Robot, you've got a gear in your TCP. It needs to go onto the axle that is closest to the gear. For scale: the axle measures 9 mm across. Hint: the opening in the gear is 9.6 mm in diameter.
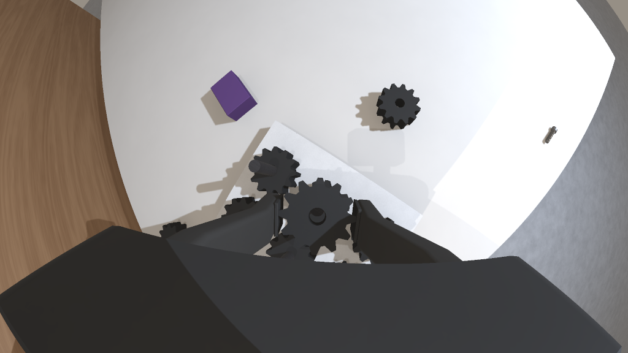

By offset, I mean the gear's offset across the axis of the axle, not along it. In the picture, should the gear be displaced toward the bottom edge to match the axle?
No
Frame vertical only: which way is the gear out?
Toward the bottom
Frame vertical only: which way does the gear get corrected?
Toward the top
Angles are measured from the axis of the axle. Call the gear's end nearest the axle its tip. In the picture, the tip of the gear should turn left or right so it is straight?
right
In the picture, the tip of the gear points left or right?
left
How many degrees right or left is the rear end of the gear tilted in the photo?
7° right.
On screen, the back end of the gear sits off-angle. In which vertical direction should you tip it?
Down
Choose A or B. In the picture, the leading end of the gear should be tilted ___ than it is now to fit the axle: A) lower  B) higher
B
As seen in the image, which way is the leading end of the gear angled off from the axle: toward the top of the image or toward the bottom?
bottom
